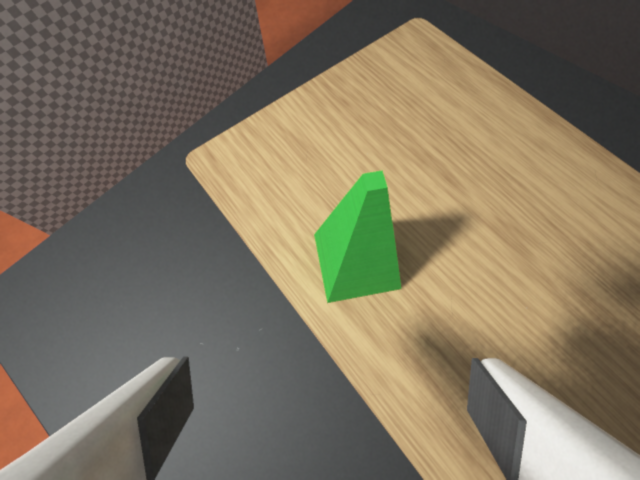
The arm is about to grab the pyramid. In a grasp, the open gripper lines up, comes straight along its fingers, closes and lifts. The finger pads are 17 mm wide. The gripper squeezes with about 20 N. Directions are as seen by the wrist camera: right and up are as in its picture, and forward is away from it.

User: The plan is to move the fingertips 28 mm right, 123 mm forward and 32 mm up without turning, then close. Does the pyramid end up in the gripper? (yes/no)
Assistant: yes
